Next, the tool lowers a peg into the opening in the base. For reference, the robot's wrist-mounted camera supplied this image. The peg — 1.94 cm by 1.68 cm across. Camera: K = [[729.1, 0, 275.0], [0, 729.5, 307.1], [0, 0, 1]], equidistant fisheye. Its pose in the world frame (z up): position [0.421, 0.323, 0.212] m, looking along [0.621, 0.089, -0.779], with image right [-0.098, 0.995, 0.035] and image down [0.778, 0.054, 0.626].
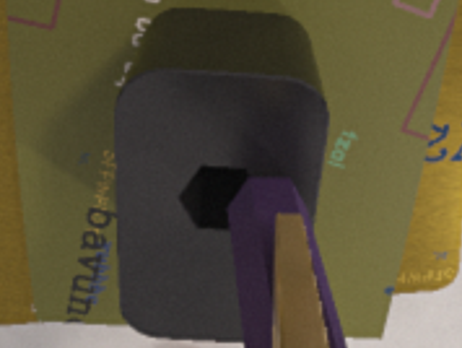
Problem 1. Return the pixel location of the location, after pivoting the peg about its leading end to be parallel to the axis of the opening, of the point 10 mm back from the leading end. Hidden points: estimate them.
(268, 230)
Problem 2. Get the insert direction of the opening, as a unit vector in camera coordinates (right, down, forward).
[-0.04, -0.63, 0.78]
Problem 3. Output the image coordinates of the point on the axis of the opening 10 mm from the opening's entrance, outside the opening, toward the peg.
(219, 221)
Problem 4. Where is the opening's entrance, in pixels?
(221, 200)
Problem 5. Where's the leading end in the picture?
(267, 208)
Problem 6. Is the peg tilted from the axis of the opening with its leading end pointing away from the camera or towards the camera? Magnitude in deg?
away, 1°
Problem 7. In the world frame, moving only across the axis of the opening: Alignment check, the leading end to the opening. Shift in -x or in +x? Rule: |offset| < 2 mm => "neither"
neither
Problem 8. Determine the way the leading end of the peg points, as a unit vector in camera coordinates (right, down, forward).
[-0.11, -0.61, 0.78]
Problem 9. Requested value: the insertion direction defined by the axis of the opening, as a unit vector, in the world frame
[0.00, 0.00, -1.00]
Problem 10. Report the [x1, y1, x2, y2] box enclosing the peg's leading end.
[229, 177, 304, 237]
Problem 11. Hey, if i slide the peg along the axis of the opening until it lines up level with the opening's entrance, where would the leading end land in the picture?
(267, 202)
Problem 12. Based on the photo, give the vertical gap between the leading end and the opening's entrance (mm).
2.6 mm
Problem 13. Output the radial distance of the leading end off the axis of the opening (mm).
11.3 mm
